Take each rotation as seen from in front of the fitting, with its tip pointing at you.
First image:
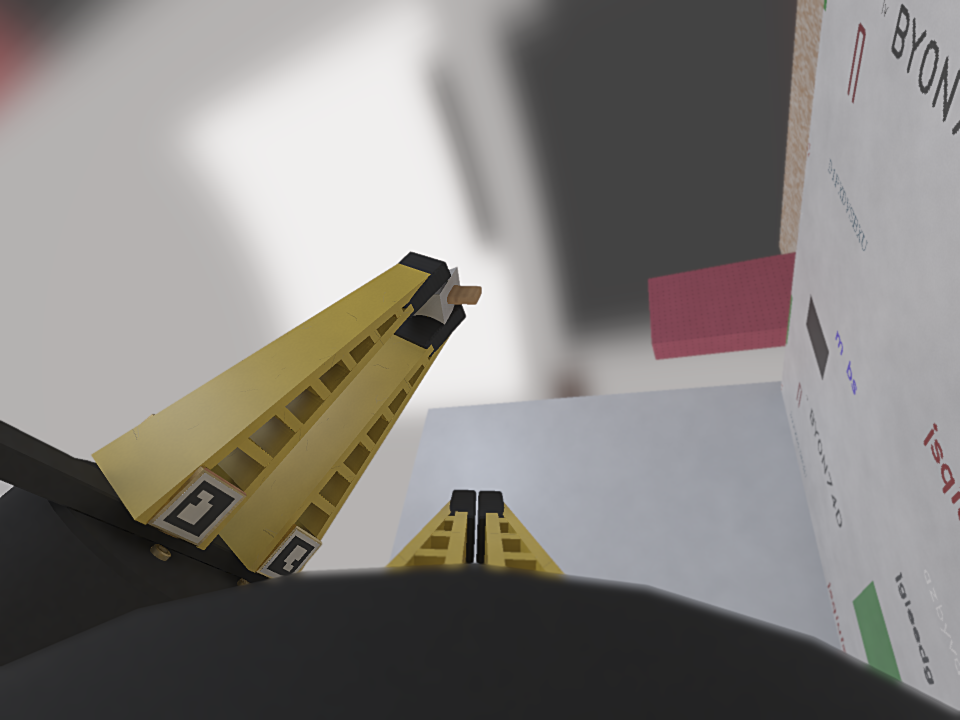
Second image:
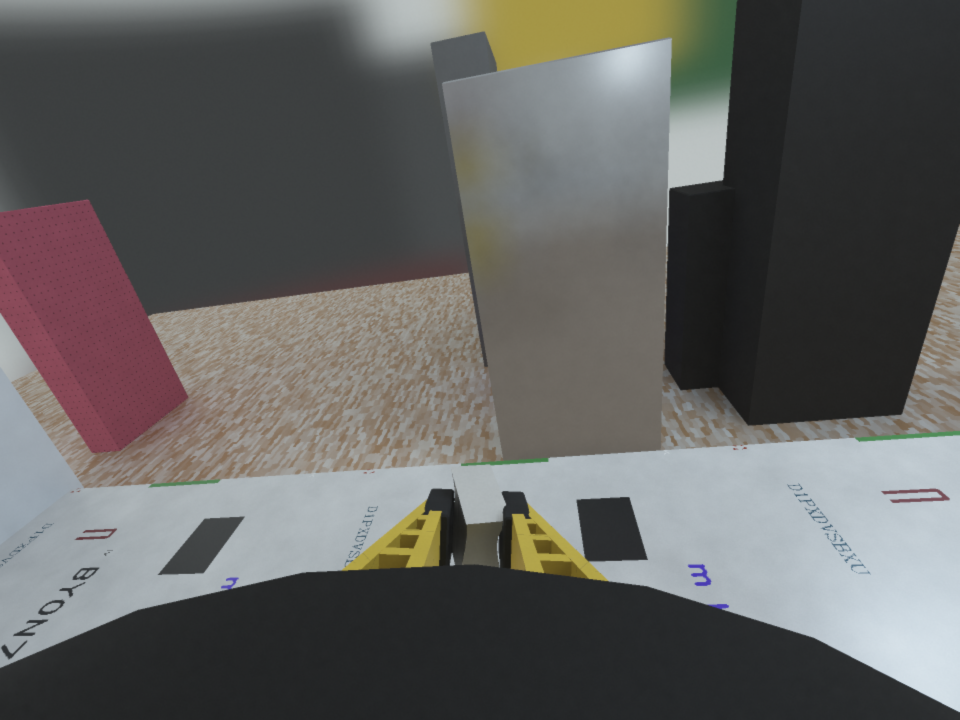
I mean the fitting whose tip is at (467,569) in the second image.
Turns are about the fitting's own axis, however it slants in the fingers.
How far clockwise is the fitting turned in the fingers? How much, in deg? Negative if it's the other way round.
15
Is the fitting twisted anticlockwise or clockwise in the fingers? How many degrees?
clockwise, 15°
